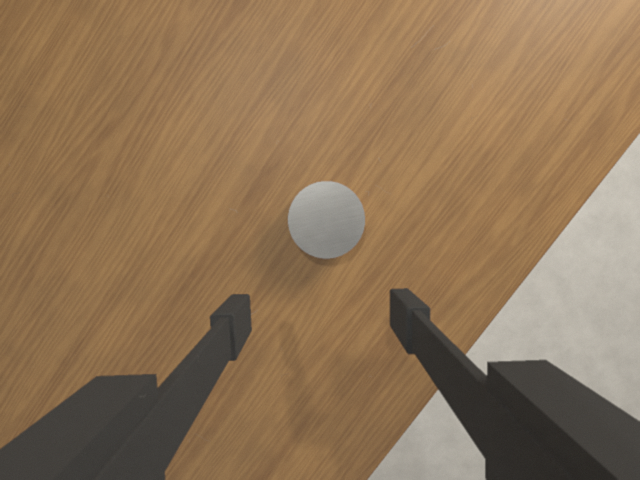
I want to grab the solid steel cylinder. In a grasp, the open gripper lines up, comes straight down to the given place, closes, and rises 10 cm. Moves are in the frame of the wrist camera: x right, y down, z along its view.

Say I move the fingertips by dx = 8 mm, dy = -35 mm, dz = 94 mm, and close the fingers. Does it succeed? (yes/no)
yes
